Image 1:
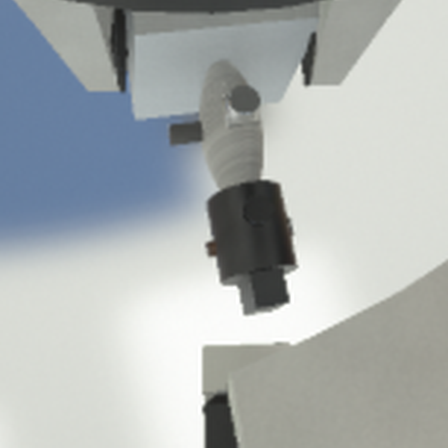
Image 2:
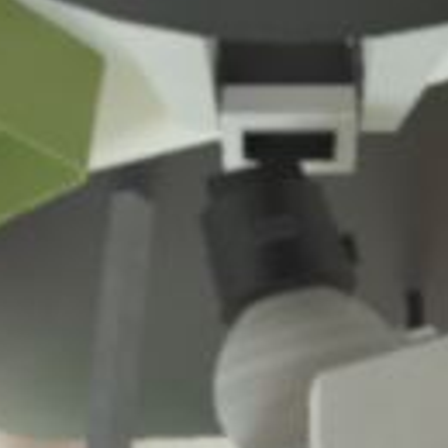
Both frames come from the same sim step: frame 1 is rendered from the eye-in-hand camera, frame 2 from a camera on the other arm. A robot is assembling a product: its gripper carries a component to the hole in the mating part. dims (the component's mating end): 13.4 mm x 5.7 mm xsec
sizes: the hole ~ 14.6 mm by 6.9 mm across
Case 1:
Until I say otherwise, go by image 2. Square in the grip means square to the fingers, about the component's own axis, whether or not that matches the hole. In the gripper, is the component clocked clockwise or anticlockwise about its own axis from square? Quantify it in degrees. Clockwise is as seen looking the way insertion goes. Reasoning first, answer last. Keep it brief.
Across its tip, its midline runs from (209, 186) to (297, 163)
Square in the fingers, that would run from (209, 183) to (297, 166)
So it's rolled about 7° anticlockwise
Final answer: Anticlockwise, 7°

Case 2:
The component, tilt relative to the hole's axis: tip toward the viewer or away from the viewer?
Toward

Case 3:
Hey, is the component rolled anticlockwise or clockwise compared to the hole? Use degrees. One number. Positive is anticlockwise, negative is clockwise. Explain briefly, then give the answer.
Across its tip, its midline runs from (209, 186) to (297, 163)
Matched to the hole, that would run from (209, 183) to (297, 166)
So it's rolled about 6° anticlockwise
Final answer: 6

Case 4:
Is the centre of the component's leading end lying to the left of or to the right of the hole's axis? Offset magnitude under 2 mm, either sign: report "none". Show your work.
Tip at (253, 175), hole at (289, 146)
Gap along the axis ≈ 9.9 mm
Pushed straight in, it lands at (255, 126)
Its miss has a component of 33.7 px to the left
Scale that way ≈ 6.62 px/mm
Offset = 33.7 / 6.62 = 5.1 mm
Final answer: Left

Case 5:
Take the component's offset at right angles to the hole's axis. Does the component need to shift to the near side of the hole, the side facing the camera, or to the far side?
far

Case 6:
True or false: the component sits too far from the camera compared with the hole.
False
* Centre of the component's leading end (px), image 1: (265, 310)
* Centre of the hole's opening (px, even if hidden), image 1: (244, 360)
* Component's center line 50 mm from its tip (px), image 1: (213, 44)
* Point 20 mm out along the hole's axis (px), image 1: (239, 244)
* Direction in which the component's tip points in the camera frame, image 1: [0.18, 0.90, -0.41]
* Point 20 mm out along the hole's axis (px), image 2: (288, 249)
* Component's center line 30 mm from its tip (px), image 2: (308, 371)
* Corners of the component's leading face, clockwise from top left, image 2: (206, 175), (295, 152), (298, 174), (213, 196)
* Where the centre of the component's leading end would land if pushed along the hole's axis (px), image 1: (269, 367)
